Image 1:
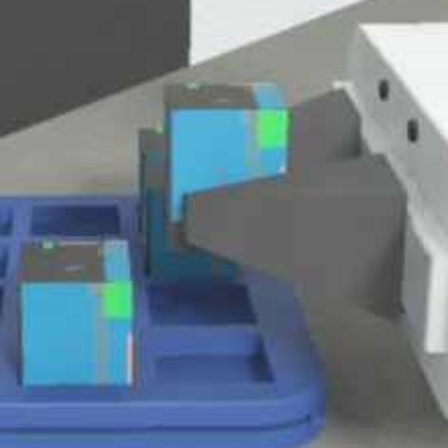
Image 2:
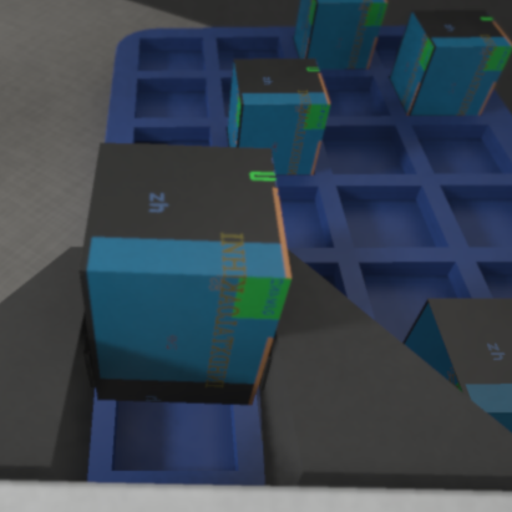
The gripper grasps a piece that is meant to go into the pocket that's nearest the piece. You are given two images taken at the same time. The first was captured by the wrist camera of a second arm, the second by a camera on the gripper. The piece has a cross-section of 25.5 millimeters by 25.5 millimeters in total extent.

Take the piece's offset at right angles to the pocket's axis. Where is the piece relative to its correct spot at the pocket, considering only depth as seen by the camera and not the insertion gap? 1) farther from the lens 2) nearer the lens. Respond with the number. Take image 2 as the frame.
2

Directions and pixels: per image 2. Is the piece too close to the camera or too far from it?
Too close

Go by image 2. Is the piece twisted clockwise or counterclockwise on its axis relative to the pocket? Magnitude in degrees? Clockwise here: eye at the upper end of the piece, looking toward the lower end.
clockwise, 1 degree

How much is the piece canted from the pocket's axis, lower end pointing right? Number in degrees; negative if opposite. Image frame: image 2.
-2

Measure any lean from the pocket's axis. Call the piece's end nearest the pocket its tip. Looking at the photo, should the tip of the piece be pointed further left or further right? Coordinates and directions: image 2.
It should be pointed further right.

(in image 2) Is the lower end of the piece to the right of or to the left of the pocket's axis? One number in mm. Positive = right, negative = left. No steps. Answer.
0.2

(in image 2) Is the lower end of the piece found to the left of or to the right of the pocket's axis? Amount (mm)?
right, 0.2 mm
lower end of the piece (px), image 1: [220, 233]
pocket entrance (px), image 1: [211, 358]
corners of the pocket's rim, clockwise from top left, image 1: [152, 335], [261, 334], [275, 382], [157, 383]
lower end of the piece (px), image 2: [175, 339]
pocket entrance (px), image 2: [174, 412]
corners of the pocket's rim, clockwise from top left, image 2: [118, 362], [229, 361], [238, 470], [111, 470]
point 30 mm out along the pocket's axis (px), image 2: [174, 336]
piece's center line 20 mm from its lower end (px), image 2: [181, 263]
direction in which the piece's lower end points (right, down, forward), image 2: [-0.02, 0.63, 0.78]
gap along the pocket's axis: 31.4 mm
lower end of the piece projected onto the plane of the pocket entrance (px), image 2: [175, 419]
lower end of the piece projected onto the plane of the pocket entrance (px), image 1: [218, 357]

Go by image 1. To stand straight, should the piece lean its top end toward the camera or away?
toward

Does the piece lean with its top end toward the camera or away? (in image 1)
away
